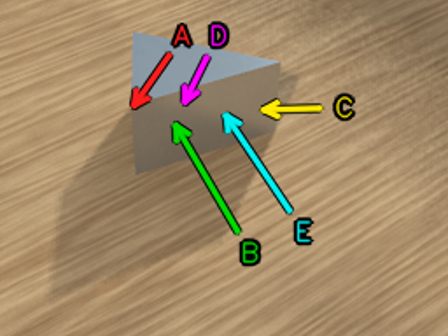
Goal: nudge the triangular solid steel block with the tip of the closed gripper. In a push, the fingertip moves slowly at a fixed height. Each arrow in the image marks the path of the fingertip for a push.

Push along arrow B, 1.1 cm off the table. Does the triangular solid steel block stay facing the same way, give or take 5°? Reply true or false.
false
